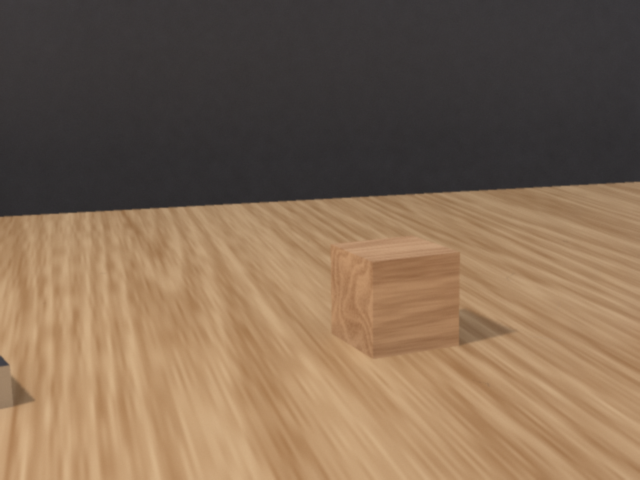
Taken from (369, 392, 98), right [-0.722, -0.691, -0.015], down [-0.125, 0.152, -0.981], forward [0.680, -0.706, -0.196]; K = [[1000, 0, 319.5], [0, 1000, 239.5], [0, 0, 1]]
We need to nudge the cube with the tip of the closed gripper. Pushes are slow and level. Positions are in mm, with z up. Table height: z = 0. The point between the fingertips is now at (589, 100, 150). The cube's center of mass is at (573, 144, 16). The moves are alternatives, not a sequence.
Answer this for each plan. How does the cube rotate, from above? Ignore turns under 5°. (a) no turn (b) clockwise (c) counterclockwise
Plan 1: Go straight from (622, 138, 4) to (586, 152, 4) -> c
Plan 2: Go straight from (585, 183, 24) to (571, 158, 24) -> c
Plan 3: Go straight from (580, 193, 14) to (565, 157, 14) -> c
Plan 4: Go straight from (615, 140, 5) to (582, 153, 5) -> c
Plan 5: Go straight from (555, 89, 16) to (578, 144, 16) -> c
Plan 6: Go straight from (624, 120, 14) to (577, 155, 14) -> c
